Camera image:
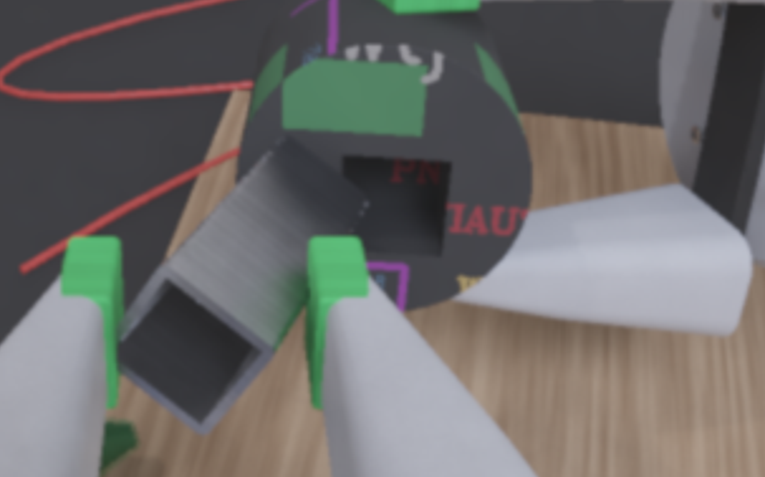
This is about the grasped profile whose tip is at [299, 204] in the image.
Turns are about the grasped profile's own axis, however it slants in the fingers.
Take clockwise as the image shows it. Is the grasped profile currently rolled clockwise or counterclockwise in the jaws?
Clockwise
